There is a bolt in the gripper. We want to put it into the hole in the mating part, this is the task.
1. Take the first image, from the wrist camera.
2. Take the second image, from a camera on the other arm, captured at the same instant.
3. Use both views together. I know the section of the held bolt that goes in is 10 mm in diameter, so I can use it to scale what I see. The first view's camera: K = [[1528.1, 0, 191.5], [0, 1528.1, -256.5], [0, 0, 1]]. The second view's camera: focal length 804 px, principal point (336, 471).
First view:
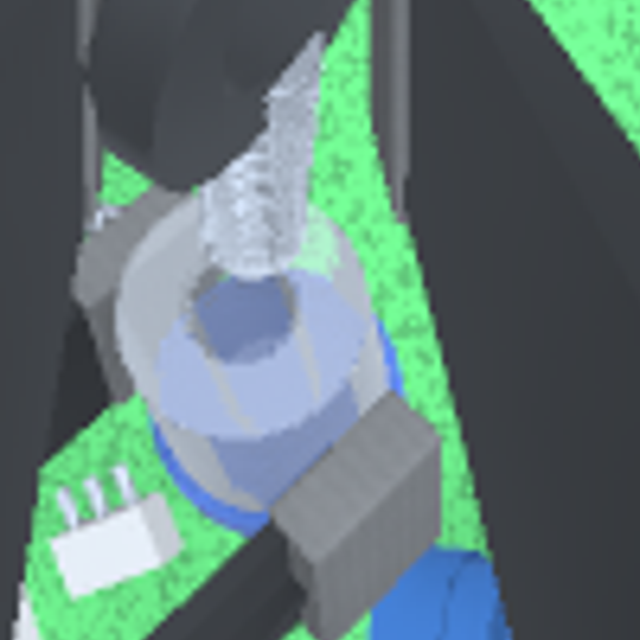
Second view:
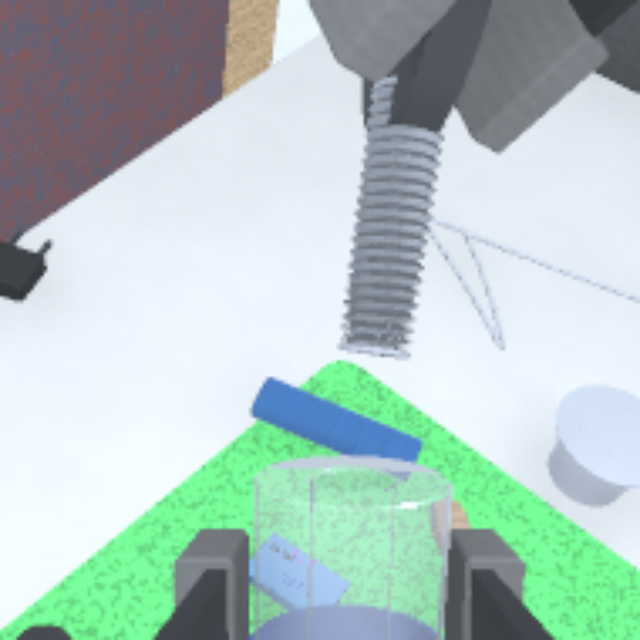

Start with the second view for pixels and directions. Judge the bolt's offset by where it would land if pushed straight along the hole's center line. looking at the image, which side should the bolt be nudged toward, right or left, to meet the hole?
left
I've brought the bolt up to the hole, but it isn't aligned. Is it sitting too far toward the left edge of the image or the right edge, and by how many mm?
The right edge, 2.1 mm
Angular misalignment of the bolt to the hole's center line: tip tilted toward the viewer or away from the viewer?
Toward
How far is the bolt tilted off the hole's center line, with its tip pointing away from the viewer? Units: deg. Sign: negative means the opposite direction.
-8
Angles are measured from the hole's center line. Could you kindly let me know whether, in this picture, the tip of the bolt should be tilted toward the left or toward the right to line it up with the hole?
The tip should be tilted toward the right.
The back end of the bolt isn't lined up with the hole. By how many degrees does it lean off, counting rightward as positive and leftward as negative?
+6°
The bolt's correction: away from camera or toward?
Toward the camera.
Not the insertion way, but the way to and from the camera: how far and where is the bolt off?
2.9 mm too far from the camera
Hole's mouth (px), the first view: (240, 303)
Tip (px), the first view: (251, 230)
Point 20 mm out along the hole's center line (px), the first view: (206, 216)
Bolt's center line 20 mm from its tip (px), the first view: (257, 123)
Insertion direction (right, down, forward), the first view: [0.18, 0.67, 0.72]
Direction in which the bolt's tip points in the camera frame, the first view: [0.00, 0.68, 0.73]
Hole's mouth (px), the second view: (353, 478)
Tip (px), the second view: (373, 354)
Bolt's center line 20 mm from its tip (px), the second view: (396, 196)
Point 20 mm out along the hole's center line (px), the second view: (358, 323)
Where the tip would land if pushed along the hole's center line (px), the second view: (369, 473)
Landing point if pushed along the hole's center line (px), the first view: (274, 298)
